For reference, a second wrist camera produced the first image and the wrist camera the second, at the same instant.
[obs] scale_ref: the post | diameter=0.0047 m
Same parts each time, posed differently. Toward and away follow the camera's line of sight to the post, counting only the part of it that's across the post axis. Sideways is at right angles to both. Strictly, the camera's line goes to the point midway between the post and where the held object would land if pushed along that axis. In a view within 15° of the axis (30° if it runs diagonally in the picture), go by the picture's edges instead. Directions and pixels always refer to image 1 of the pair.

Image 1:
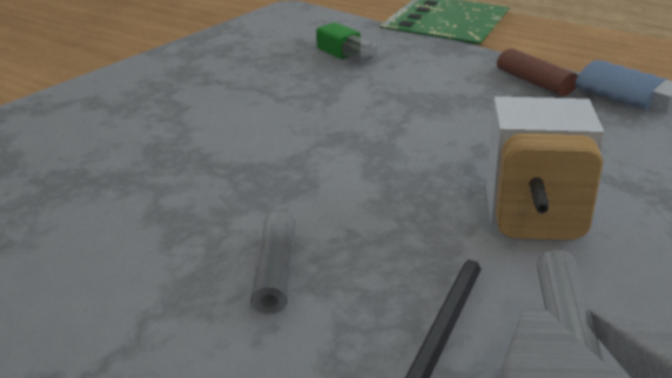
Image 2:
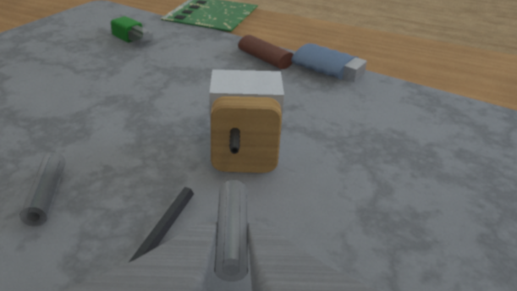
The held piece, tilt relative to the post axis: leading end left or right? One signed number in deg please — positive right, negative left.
0
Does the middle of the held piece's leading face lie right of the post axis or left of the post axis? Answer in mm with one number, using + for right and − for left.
0.0
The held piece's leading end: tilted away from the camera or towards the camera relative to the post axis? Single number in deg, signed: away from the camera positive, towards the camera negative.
0
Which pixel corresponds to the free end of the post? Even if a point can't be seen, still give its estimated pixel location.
(542, 208)
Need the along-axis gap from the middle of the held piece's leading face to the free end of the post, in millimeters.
24.6 mm

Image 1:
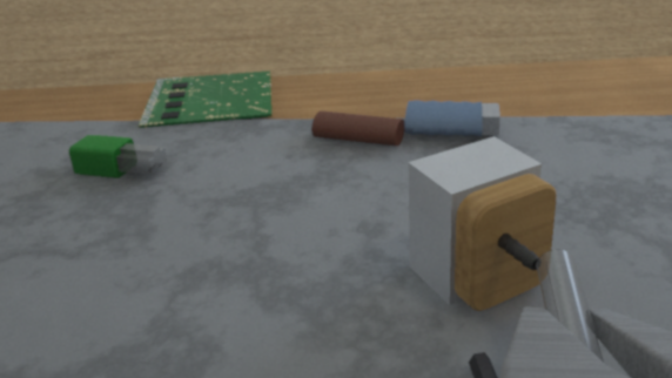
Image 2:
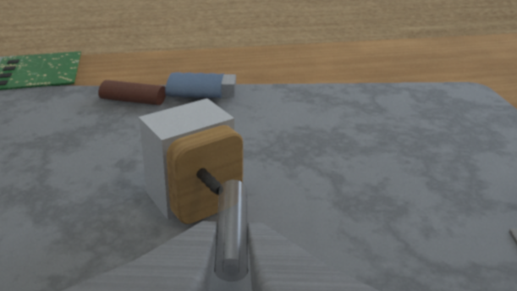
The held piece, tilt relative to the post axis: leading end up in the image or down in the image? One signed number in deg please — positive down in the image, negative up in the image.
-27
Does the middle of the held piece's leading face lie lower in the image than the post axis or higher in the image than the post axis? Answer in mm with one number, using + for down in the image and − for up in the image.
-3.2
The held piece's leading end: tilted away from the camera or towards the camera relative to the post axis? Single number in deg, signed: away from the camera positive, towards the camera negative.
+22
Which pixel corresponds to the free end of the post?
(536, 264)
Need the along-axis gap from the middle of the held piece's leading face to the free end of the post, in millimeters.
2.9 mm

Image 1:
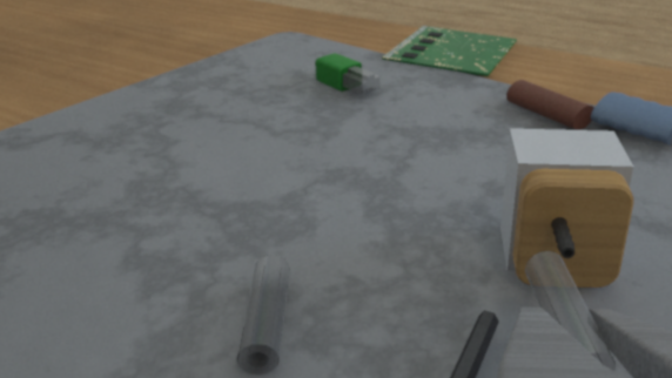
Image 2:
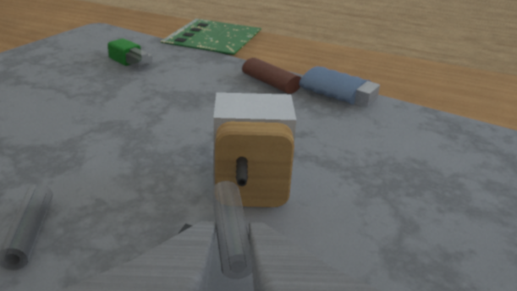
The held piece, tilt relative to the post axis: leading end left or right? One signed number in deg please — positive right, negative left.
-8
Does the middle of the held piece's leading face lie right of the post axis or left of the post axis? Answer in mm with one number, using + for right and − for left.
-7.1
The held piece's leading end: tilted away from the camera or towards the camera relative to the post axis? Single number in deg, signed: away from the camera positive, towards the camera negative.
-3
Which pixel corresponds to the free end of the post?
(568, 253)
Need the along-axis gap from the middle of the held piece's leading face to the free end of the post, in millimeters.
0.9 mm

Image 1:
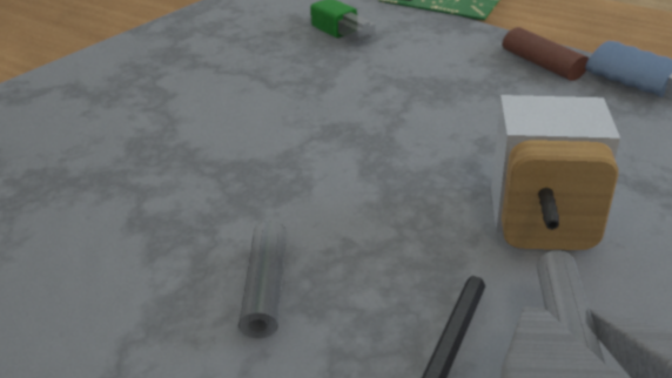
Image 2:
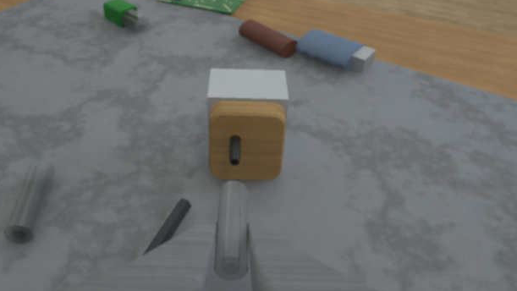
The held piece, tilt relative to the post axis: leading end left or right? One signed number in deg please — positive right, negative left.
-2
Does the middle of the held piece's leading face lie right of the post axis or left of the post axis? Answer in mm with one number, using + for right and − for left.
-1.5
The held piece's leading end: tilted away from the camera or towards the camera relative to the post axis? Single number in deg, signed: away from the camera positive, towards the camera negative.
+6
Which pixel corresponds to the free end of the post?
(552, 224)
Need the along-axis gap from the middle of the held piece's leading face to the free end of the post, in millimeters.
10.7 mm

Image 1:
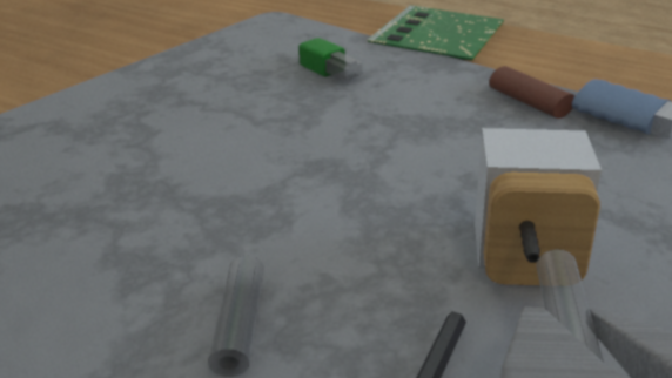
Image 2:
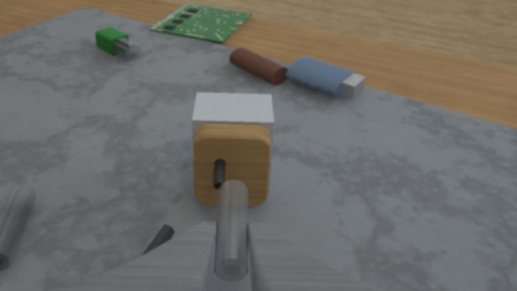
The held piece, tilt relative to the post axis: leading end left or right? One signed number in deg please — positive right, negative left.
0
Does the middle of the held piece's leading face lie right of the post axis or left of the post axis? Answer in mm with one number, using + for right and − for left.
+5.6
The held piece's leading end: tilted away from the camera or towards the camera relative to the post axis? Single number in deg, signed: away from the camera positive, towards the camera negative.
0
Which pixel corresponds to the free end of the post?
(533, 257)
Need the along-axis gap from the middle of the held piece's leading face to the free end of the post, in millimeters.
2.7 mm
